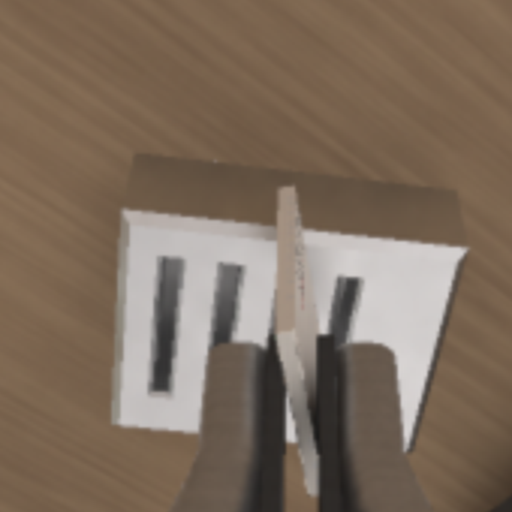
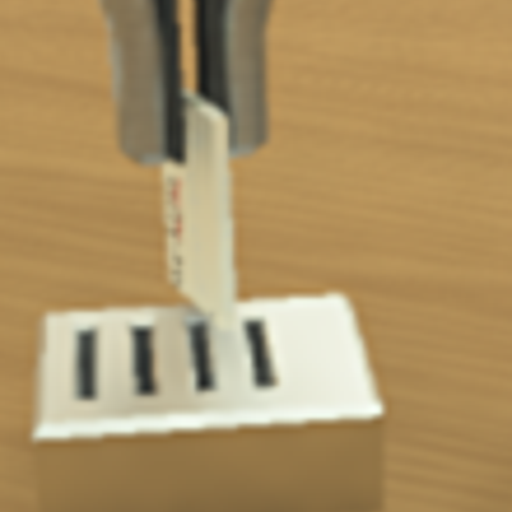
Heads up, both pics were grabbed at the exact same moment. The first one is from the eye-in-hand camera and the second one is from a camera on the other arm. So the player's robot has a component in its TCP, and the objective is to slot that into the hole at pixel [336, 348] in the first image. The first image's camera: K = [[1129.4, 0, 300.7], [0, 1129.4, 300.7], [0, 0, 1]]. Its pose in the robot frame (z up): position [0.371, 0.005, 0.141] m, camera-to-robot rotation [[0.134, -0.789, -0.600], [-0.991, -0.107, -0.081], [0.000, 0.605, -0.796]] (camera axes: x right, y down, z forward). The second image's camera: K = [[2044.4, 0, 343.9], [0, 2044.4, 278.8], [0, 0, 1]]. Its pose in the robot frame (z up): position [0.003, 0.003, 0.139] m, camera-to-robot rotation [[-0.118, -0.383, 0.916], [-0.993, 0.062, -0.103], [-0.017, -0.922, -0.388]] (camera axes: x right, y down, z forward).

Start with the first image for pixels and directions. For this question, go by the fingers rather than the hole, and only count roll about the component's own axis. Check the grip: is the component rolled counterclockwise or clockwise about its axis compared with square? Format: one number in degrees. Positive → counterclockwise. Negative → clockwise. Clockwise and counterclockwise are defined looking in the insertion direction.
+9

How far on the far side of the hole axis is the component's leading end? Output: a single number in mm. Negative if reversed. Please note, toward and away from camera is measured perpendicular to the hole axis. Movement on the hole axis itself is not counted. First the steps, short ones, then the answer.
The first image: leading end at (300, 264), hole at (336, 348)
The second image: leading end at (202, 304), hole at (258, 349)
Let g be the gap along the axis, d the offset away from the first image's camera, and s the offset to the right in the first image
s ≈ -4.8 mm
In the first image it looks -11.6 mm out along the axis: 0.64 g + 0.77 d + 0.02 s = -11.6
In the second image it looks 7.0 mm out along the axis: 0.91 g - 0.41 d + 0.09 s = 7.0
Solving: g = 1.0 mm, d = -15.8 mm
Answer: -15.8

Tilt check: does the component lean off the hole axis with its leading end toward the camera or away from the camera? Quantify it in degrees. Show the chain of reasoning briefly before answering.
Leading end at (300, 264)
30 mm back along its center line: (301, 407)
If it were straight, that would be at (300, 417)
The difference has a component of 9.7 px toward the camera
At about 6.52 px/mm, that's 9.7 / 6.52 = 1.5 mm
Its tail end leans asin(1.5 / 30) = 3° that way, so its leading end points away from the camera
Answer: Away, 3°

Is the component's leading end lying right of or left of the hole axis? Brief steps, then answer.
Leading end at (300, 264), hole at (336, 348)
Gap along the axis ≈ 1.1 mm
Pushed straight in, it lands at (300, 259)
Its miss has a component of 34.2 px left
Scale that way ≈ 7.17 px/mm
Offset = 34.2 / 7.17 = 4.8 mm
Answer: Left

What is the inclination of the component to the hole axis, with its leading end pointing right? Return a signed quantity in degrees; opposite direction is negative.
0

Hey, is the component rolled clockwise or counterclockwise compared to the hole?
Counterclockwise
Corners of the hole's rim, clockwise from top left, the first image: (341, 279), (359, 281), (332, 411), (315, 410)
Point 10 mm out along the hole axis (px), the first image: (338, 395)
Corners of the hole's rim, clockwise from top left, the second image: (243, 315), (260, 314), (275, 385), (256, 386)
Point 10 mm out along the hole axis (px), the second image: (256, 284)
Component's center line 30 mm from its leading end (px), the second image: (191, 110)
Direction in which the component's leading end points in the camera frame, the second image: [0.02, 0.94, 0.34]
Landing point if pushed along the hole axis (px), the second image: (202, 311)
